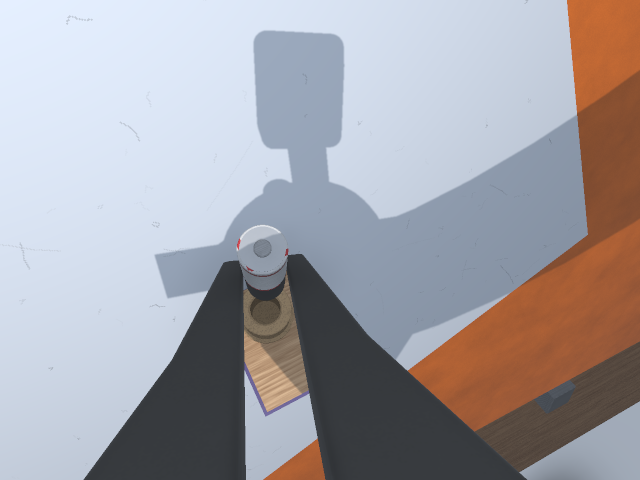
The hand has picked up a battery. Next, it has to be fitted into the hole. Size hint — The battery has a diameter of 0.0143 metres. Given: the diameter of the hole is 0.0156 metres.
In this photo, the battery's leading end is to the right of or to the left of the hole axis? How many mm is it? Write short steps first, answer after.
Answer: Tip at x=265, y=281, hole at x=265, y=308
Gap along the axis ≈ 72.4 mm
Pushed straight in, it lands at x=268, y=307
Its miss has a component of 2.9 px to the right
Scale that way ≈ 1.96 px/mm
Offset = 2.9 / 1.96 = 1.5 mm
Final answer: right, 1.5 mm
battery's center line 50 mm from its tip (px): x=262, y=248
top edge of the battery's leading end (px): x=266, y=263
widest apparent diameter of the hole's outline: 31 px
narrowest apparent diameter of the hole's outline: 30 px
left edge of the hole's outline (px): x=250, y=308
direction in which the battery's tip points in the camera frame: [-0.09, 0.27, 0.96]
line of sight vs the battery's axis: 10 degrees
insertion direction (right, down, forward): [-0.09, 0.27, 0.96]
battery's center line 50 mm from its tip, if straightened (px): x=262, y=248
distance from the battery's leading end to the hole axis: 1.7 mm
